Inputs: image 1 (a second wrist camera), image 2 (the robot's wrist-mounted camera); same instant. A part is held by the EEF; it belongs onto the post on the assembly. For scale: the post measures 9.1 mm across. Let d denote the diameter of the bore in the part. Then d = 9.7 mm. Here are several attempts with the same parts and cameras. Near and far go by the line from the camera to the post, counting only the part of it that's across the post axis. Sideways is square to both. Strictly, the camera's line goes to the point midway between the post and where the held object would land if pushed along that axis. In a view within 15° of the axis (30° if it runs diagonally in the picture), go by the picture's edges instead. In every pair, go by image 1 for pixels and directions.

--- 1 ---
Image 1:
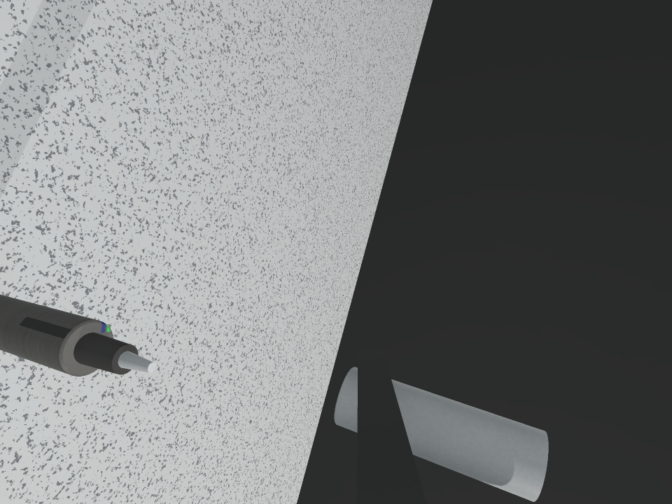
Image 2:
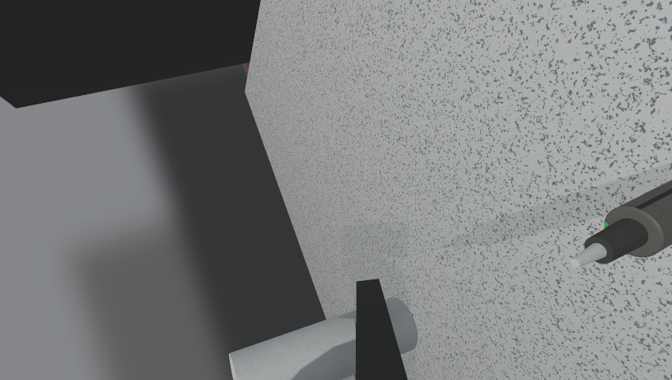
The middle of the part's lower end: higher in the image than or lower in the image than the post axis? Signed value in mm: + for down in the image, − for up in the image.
-6.3
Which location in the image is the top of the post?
x=151, y=367
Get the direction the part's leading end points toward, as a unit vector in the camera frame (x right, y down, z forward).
[-0.92, -0.22, 0.33]

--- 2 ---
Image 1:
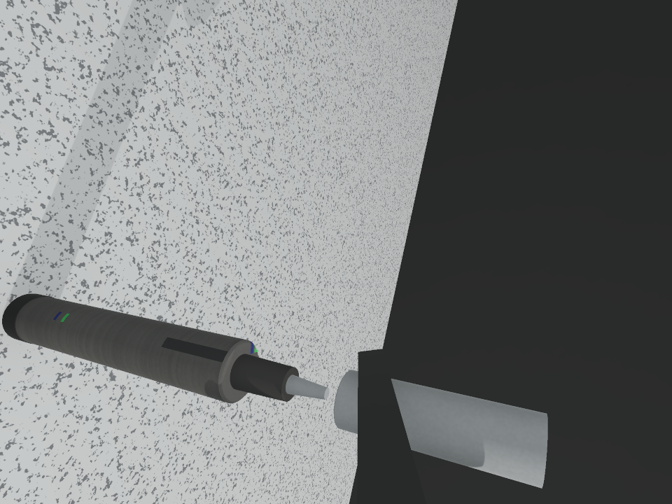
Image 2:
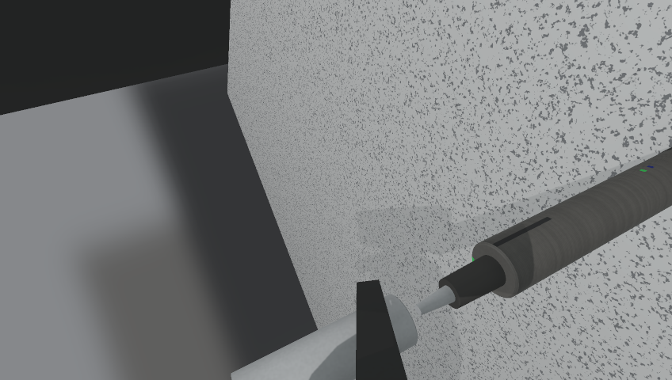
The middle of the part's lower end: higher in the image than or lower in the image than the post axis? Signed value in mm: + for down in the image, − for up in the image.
0.0
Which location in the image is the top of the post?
x=326, y=393
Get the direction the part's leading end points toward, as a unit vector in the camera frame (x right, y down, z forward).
[-0.90, -0.09, 0.42]

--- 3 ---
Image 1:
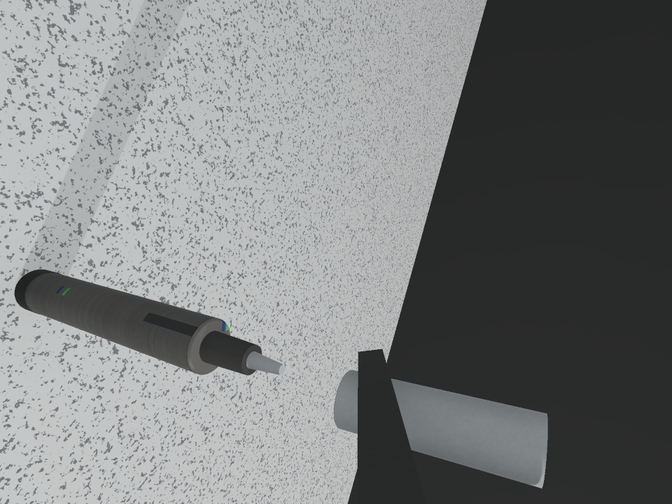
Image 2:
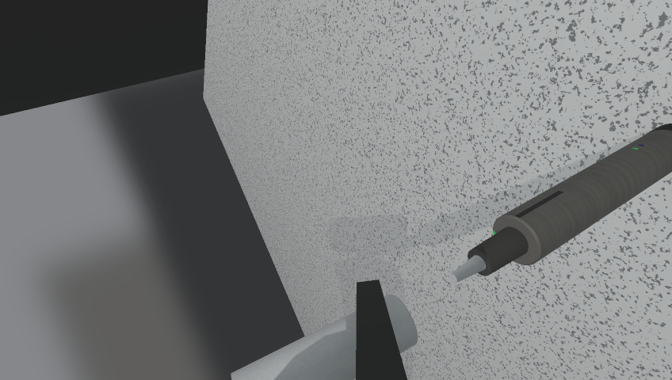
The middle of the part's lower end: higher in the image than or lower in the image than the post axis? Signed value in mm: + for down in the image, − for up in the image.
1.7
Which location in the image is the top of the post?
x=282, y=369
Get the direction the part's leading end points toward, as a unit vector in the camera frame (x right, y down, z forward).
[-0.90, -0.09, 0.42]
